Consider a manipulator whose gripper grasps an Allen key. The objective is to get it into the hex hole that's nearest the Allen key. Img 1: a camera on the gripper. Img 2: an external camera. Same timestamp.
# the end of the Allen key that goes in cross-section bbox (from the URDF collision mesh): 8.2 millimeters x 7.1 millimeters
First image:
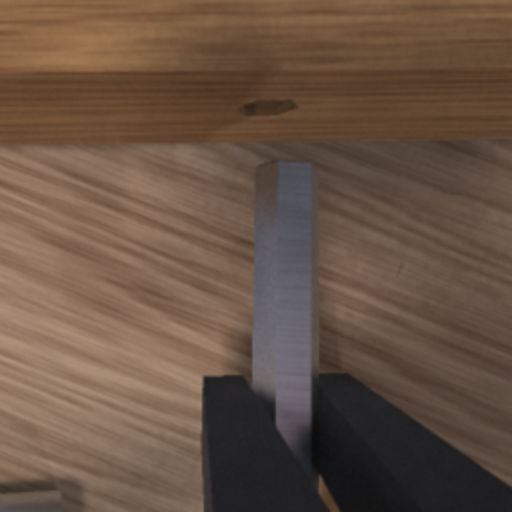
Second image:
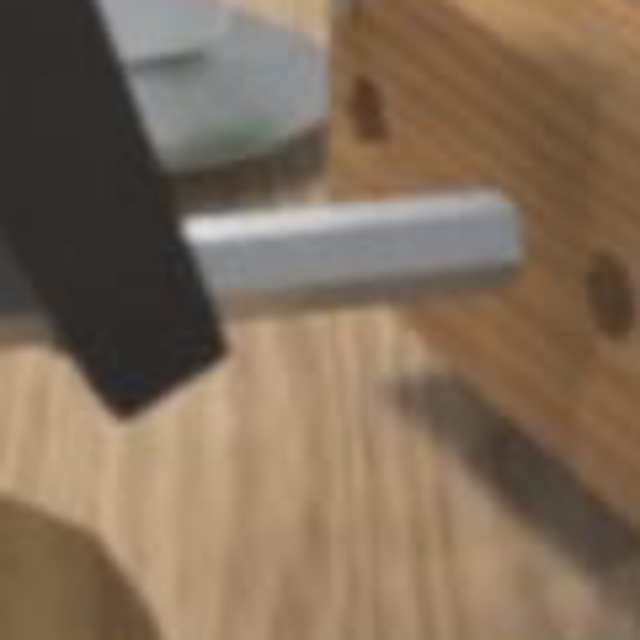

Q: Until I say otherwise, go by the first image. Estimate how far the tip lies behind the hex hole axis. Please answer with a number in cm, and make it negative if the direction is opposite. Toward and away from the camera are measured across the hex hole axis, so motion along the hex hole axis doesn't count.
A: -0.67

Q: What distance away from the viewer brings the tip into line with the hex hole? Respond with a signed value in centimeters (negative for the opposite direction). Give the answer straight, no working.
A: 0.67

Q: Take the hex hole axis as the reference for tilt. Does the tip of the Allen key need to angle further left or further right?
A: Further left

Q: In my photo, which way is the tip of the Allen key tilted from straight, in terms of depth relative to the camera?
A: Away from the camera

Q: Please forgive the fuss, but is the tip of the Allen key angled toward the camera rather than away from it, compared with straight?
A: No

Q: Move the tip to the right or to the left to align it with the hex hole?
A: Left

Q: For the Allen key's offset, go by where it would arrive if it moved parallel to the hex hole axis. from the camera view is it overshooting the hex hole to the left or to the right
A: to the right
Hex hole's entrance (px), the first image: [267, 108]
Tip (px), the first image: [287, 166]
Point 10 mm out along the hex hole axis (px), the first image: [271, 178]
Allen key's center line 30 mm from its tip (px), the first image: [285, 401]
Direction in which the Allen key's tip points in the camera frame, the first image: [0.07, -0.98, 0.21]
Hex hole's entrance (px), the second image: [610, 297]
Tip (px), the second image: [508, 240]
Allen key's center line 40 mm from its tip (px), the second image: [10, 294]
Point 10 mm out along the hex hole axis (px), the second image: [505, 318]
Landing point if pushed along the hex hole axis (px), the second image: [615, 220]
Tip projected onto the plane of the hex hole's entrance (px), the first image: [282, 92]

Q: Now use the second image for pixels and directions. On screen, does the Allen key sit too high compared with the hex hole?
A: Yes

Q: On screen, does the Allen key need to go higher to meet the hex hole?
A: No

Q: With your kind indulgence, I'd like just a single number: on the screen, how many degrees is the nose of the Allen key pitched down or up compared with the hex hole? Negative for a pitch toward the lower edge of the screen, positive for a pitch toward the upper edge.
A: -4°
